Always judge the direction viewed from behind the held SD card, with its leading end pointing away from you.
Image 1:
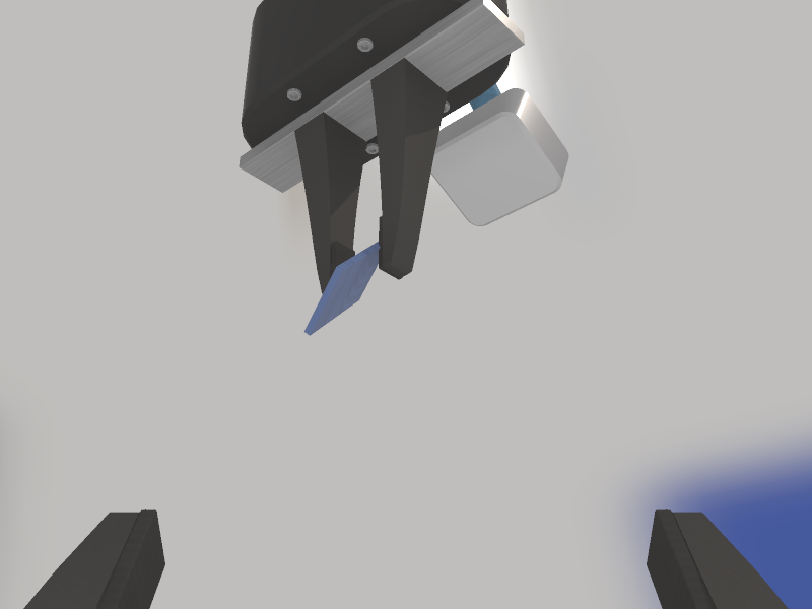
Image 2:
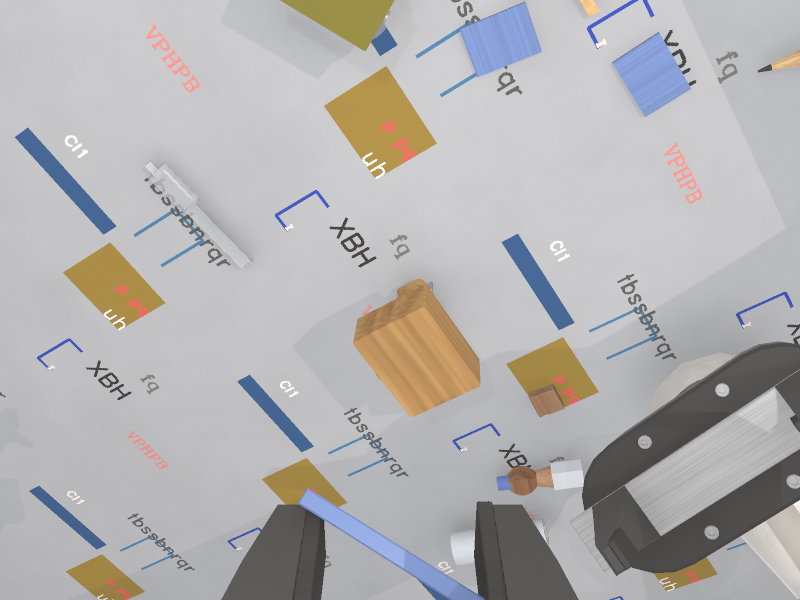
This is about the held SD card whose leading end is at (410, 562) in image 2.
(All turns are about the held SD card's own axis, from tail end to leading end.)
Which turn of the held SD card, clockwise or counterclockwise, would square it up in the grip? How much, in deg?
Counterclockwise, 31°

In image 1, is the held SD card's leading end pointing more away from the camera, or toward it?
Toward

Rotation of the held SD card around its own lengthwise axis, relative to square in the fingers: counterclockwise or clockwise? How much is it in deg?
Clockwise, 31°
